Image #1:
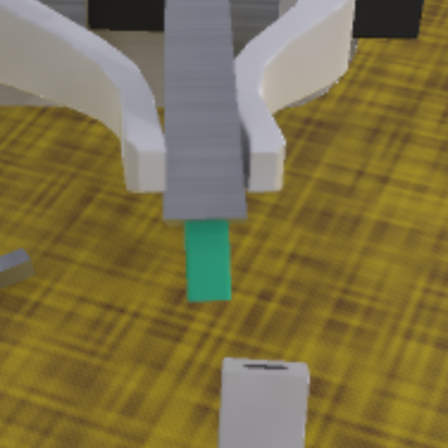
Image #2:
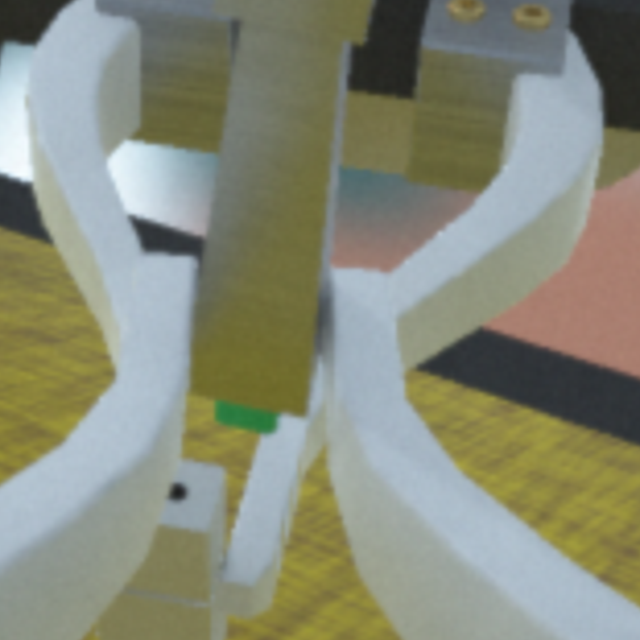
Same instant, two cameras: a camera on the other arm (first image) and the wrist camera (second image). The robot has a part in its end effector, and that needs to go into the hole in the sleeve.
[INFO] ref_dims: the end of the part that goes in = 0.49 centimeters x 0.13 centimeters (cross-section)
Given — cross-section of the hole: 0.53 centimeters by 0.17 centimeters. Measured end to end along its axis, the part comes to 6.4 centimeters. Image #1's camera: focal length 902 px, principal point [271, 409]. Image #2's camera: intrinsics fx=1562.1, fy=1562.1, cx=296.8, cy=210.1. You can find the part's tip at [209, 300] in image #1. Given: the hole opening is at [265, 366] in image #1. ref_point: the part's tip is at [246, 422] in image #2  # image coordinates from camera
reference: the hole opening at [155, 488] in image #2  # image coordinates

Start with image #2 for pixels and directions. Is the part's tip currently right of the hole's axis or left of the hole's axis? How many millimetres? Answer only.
right, 7.1 mm

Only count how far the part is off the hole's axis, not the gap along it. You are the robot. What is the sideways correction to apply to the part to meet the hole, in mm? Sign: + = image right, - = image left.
-7.1 mm

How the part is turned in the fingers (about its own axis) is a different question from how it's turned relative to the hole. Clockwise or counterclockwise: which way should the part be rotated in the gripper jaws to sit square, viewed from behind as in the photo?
Counterclockwise

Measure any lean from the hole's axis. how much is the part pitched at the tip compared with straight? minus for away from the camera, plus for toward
-12.9°

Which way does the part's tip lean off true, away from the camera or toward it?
Away

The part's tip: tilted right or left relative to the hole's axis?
left

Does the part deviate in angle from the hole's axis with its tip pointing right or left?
left
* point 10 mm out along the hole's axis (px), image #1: [272, 281]
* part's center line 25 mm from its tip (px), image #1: [200, 68]
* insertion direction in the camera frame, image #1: [-0.07, 0.95, 0.29]
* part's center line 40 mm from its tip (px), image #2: [288, 92]
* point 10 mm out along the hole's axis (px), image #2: [150, 406]
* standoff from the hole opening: 7.6 mm
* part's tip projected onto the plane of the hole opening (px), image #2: [245, 484]
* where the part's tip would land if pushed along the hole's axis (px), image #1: [205, 367]
